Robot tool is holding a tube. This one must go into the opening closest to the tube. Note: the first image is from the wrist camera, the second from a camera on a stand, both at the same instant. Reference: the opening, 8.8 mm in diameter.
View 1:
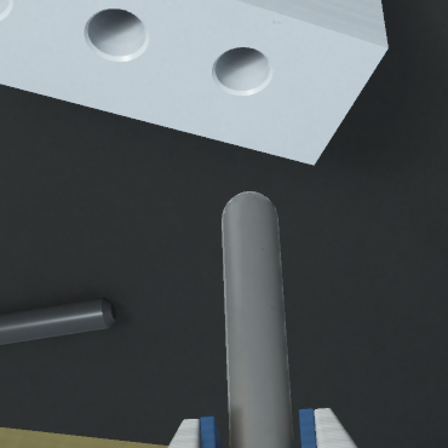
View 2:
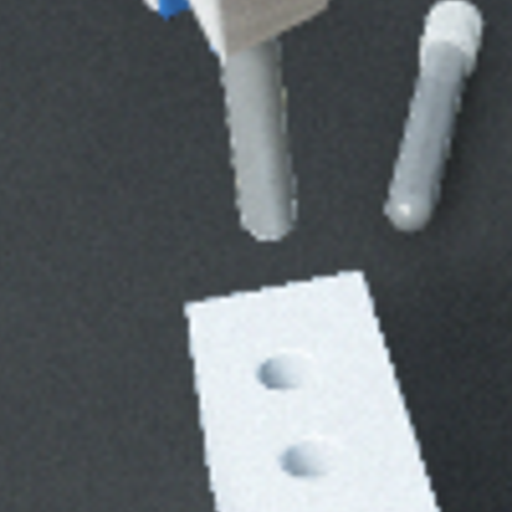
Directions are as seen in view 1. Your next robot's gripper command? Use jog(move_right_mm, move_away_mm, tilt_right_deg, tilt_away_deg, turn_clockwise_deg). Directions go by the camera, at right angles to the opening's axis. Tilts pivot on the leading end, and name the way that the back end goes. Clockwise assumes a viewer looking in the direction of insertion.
jog(0.1, -0.1, 0, 0, 0)
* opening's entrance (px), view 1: (242,72)
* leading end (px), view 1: (248,199)
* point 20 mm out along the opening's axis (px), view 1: (247,167)
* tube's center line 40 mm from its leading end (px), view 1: (261,439)
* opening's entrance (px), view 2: (286,369)
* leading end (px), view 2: (271,234)
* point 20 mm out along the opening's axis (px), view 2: (273,266)
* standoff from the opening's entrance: 26 mm
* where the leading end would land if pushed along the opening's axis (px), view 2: (287,369)
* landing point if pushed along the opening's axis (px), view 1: (242,72)

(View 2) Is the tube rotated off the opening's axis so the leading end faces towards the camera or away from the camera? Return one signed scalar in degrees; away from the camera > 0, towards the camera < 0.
0
